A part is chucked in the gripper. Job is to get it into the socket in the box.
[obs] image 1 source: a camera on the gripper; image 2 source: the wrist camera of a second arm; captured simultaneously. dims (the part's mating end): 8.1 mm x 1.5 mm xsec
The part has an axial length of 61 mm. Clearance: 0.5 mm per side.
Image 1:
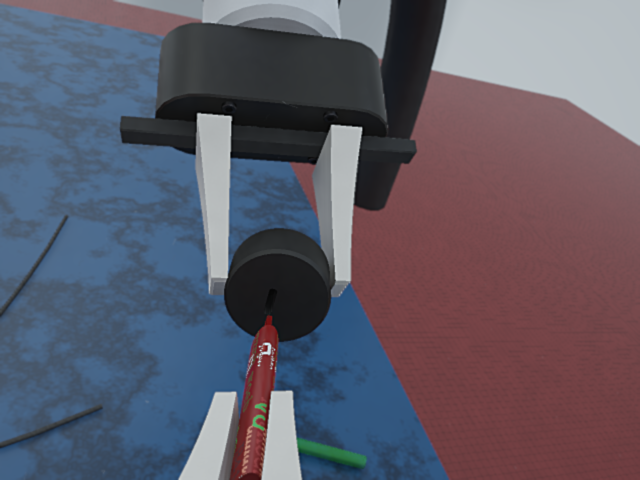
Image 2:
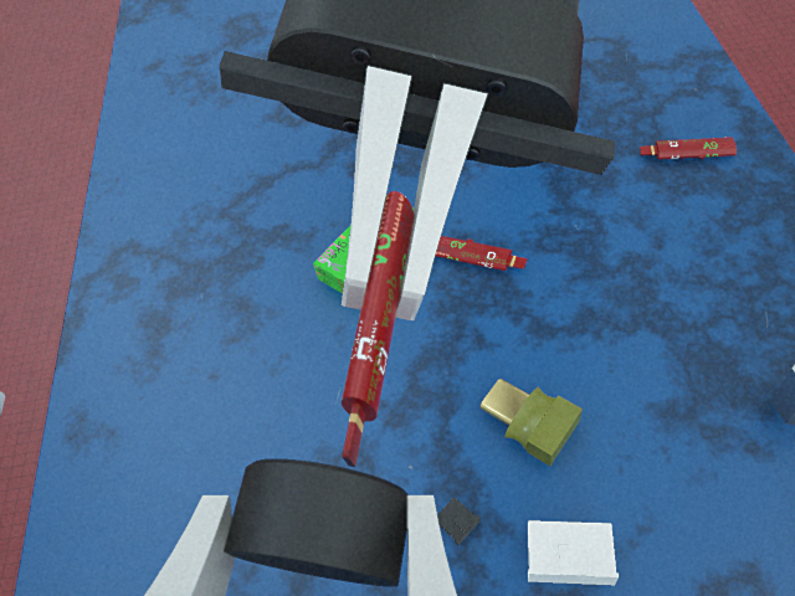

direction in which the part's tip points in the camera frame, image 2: [-0.17, 0.88, -0.44]
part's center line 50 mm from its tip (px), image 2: [391, 251]
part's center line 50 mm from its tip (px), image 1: [250, 458]
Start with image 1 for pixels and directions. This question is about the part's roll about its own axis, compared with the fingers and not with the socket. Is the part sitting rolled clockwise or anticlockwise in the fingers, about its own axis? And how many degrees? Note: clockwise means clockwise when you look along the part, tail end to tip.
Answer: clockwise, 15.2 deg
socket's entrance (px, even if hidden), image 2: [340, 484]
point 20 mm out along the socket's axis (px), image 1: [265, 340]
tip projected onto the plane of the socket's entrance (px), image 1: [268, 316]
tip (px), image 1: [266, 326]
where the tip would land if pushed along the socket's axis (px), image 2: [343, 489]
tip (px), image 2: [348, 462]
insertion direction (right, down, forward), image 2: [-0.17, 0.88, -0.44]
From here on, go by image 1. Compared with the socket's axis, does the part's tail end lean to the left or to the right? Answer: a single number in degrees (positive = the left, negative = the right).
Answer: 0.0
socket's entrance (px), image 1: [270, 301]
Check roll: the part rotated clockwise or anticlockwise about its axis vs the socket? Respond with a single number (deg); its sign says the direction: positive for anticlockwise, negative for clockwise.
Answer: 0.8
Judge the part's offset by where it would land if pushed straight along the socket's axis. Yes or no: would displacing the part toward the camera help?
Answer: Yes
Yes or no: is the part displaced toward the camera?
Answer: No
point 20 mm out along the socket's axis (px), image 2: [360, 386]
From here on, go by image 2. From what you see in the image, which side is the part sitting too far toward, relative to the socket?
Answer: The right
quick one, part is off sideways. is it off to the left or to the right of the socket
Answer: to the right
